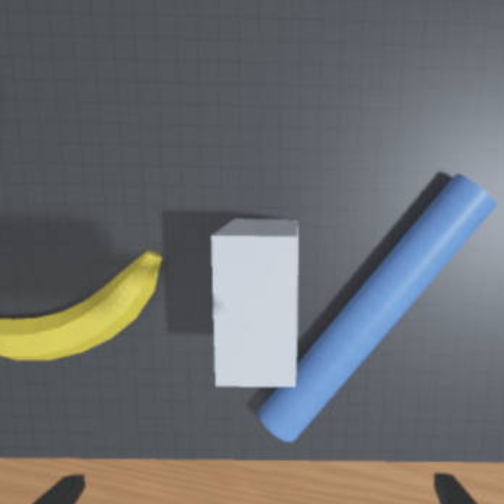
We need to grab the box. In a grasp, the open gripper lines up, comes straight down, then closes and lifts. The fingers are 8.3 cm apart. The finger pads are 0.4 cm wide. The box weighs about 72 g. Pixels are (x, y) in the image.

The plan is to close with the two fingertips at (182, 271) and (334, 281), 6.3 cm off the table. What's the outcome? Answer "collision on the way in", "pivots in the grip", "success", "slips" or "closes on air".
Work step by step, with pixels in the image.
Way in: clear.
The fingers overlap it by 2.7 cm from their tips.
Width at the pads: 4.1 cm
Once gripped, the pads press on it head-on.
Weight: about 72 g
Center of mass: (261, 293), 1.4 cm horizontally from the middle of where it's gripped
The pads can hold that.
Answer: success
